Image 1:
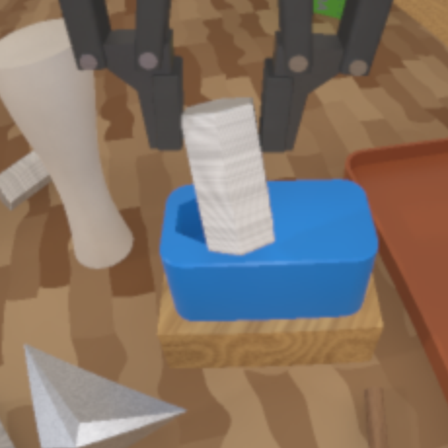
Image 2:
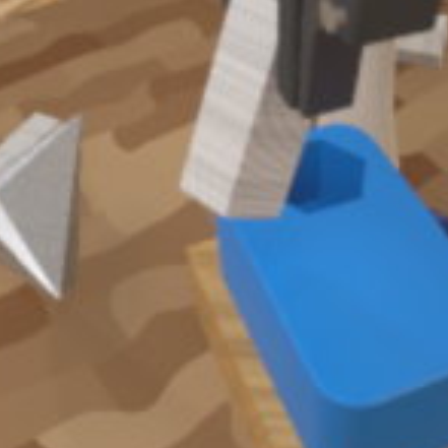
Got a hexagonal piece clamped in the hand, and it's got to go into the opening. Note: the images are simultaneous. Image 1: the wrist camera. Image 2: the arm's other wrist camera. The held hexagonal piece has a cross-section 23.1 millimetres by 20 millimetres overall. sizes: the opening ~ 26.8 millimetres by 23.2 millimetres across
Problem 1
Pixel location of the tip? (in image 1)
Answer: (242, 238)
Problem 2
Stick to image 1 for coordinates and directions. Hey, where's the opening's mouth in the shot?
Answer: (208, 217)
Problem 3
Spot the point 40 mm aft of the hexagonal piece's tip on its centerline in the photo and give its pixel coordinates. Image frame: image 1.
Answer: (218, 112)
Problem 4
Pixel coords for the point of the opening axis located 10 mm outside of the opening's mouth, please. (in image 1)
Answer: (205, 197)
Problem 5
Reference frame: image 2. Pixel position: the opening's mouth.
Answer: (314, 174)
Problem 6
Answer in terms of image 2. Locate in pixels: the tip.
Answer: (232, 192)
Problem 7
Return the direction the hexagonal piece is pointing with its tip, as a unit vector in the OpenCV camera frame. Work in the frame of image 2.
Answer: [-0.29, 0.85, 0.44]
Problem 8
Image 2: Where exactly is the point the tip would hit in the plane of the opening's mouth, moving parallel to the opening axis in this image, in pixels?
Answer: (237, 240)
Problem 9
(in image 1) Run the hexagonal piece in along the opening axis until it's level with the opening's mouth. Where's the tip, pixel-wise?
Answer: (244, 266)
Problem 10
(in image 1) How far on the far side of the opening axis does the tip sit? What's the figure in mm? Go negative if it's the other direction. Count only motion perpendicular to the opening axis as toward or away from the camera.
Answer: -24.7
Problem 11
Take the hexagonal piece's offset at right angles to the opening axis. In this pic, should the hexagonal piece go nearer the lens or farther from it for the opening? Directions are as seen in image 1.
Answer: Farther
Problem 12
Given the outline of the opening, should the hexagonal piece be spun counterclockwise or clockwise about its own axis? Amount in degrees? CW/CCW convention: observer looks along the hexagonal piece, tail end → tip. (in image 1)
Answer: Clockwise, 0.8 degrees
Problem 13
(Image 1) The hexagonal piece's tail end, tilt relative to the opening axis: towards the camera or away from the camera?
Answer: Away
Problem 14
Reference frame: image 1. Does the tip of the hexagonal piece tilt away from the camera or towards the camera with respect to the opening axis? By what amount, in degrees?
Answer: Towards, 22.8 degrees
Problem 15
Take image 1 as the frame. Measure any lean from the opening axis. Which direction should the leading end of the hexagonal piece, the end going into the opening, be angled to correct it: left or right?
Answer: left
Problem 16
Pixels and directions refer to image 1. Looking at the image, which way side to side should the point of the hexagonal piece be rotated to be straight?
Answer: Left
